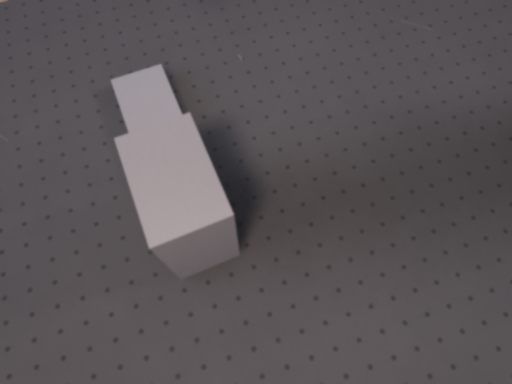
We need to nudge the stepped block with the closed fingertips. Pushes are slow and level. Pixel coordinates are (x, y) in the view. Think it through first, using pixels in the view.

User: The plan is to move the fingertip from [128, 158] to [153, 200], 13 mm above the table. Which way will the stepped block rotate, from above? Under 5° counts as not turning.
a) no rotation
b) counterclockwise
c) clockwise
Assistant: Center of mass: [178, 185]
Looking along the push, its line passes 15 mm right of the center of mass.
Pushing on the right turns it counterclockwise.
Answer: b
